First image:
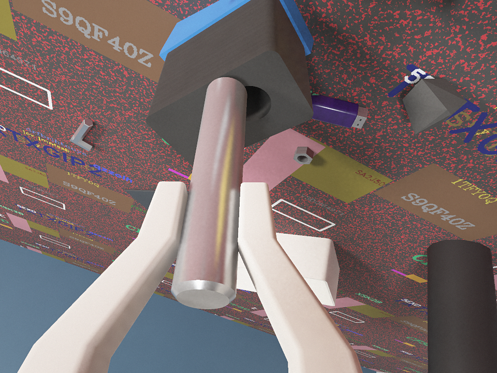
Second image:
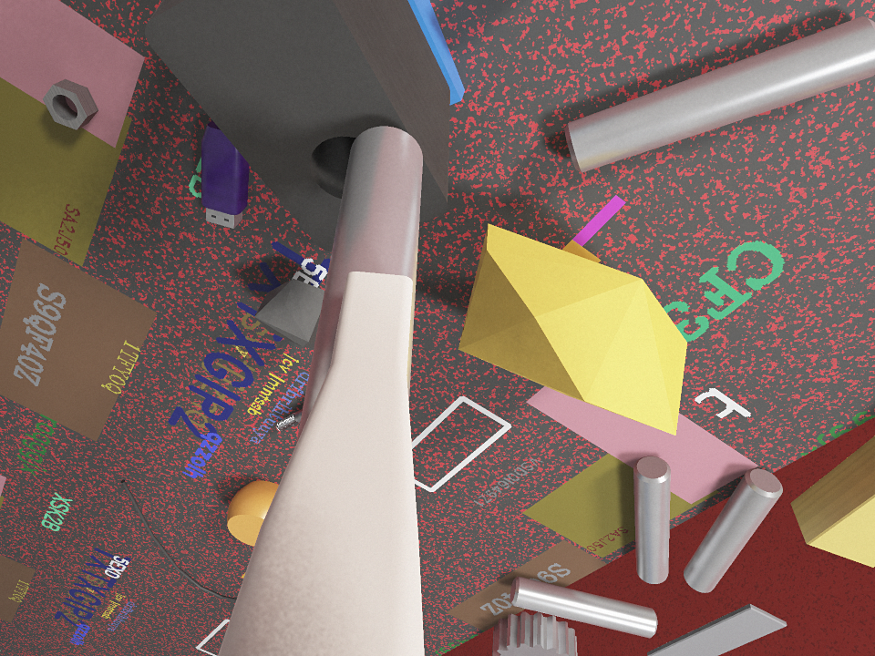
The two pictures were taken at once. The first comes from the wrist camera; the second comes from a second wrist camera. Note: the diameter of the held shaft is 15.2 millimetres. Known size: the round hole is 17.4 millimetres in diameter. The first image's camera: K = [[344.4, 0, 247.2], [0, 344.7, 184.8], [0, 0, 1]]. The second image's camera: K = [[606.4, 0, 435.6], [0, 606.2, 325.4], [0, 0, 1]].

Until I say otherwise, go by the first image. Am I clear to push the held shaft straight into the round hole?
No. Shift the held shaft 9.0 mm to the right and 7.7 mm away from the viewer. Then push it straight in.
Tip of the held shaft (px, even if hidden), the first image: (227, 92)
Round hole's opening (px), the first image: (249, 104)
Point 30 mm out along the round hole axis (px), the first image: (247, 159)
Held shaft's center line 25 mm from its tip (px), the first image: (221, 138)
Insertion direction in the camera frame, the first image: [0.03, -0.78, 0.63]
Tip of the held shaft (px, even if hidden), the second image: (387, 154)
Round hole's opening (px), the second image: (348, 170)
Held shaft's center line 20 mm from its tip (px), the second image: (379, 217)
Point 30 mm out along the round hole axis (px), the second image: (330, 266)
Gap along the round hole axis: 4.1 mm
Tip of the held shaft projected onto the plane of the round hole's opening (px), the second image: (388, 142)
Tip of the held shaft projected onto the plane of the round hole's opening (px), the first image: (227, 86)
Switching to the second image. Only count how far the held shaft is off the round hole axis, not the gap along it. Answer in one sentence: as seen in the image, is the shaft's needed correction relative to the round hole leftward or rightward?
Its needed correction is leftward.
